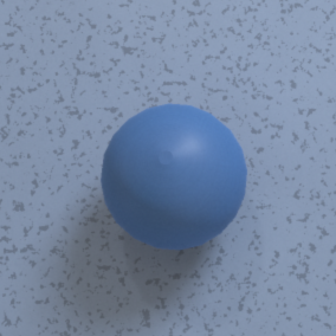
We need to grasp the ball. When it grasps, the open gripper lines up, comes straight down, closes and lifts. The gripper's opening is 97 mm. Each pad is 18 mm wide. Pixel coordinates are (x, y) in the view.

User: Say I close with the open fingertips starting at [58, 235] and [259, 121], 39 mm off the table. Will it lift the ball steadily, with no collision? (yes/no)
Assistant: yes
